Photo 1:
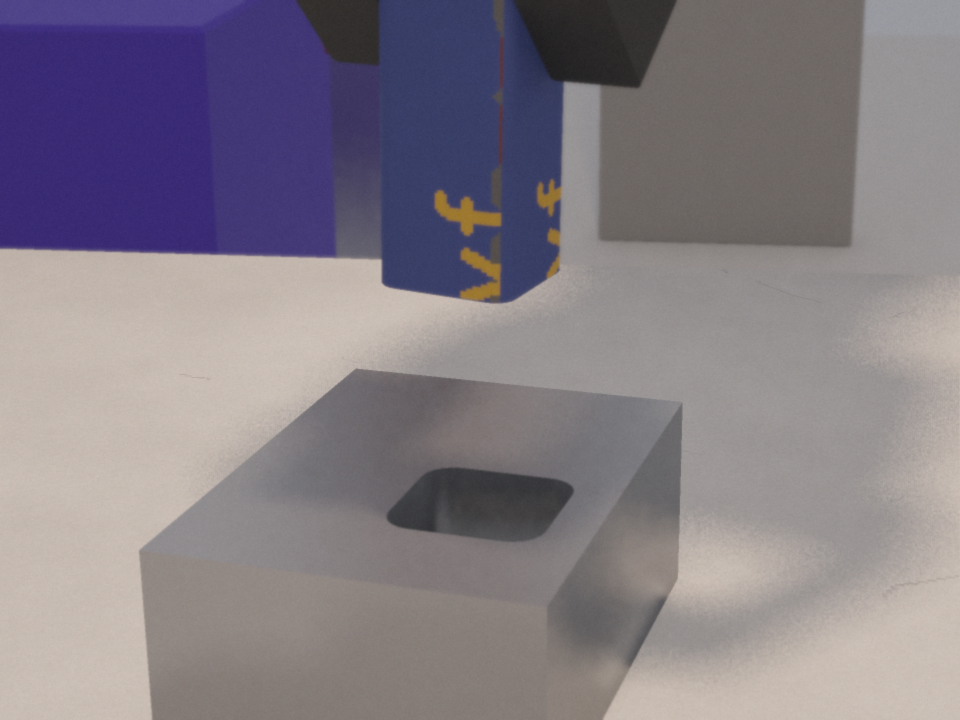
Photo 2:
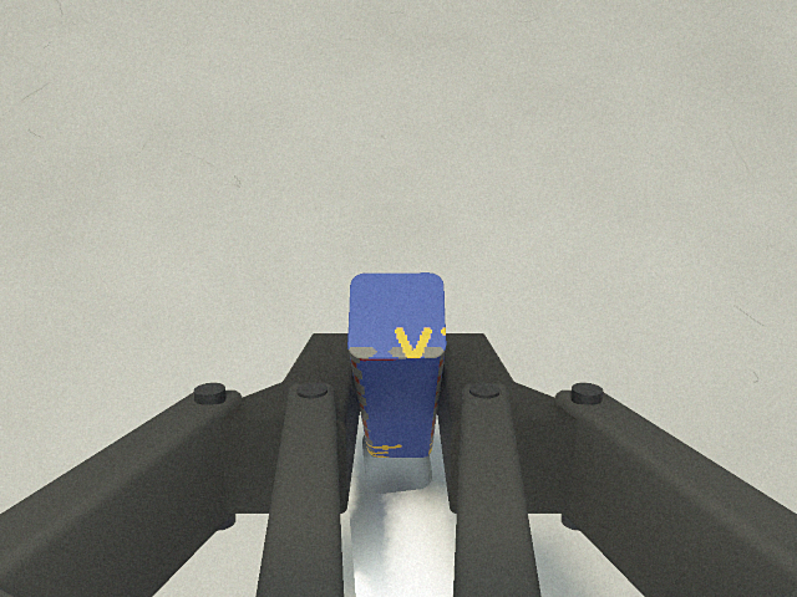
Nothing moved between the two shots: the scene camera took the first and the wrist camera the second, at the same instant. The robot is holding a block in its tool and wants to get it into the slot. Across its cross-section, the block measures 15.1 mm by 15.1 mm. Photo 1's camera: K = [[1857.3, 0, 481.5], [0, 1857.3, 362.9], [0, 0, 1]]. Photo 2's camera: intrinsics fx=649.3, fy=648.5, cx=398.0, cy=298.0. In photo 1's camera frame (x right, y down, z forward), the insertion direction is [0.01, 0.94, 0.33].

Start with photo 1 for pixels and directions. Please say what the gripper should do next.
Turn the block 7° anticlockwise, as seen from its back end. Then guide it straight in.
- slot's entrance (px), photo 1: x=481, y=502
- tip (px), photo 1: x=471, y=277
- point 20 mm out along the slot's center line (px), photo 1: x=479, y=328
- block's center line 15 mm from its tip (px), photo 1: x=472, y=135
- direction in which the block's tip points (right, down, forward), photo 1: [-0.01, 0.94, 0.33]
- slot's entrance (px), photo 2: x=396, y=458
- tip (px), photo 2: x=399, y=425
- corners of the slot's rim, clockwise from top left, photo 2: x=360, y=430, x=424, y=422, x=434, y=487, x=367, y=495
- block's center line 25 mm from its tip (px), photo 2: x=398, y=388
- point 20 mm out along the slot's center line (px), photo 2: x=397, y=436
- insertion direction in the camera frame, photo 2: [-0.01, 0.48, 0.88]
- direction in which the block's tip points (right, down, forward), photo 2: [0.01, 0.48, 0.88]
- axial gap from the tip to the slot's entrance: 25.9 mm
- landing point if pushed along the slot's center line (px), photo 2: x=398, y=455
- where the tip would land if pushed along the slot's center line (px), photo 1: x=474, y=504
